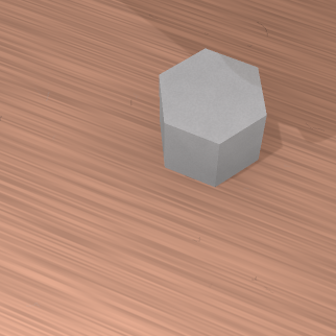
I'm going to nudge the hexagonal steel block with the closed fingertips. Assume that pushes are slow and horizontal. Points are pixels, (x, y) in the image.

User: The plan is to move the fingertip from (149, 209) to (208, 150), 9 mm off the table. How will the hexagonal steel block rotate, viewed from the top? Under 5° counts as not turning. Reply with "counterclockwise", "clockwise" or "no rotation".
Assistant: counterclockwise
